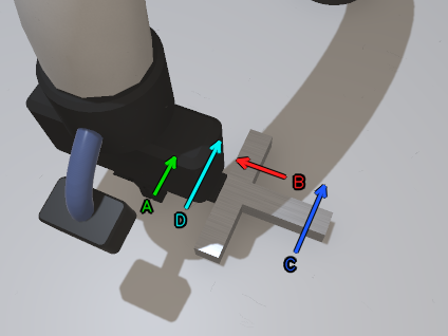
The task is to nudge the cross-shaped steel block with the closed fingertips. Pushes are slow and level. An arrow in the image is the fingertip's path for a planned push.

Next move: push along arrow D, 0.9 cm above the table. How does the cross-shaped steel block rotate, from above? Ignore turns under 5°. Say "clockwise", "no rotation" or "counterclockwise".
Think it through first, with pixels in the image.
The push goes from (186, 207) to (219, 142).
In the image, it goes mostly up.
The center of mass is at (235, 193).
The push's line passes left of the center of mass.
Pushing up, left of the center of mass, turns it clockwise.
Answer: clockwise
